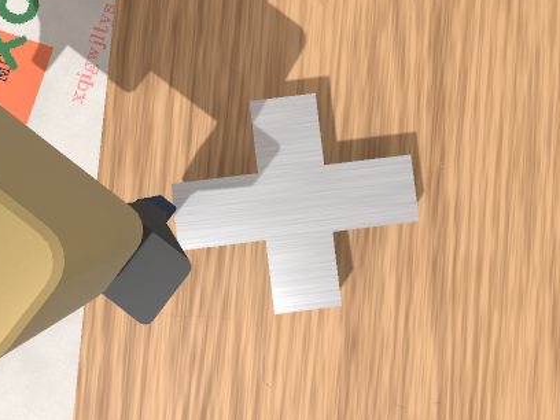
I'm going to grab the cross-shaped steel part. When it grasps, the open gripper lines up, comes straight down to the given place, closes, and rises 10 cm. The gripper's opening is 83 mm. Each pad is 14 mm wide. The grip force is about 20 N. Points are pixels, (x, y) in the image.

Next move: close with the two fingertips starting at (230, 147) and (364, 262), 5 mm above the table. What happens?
It's held firmly, and lifts cleanly.
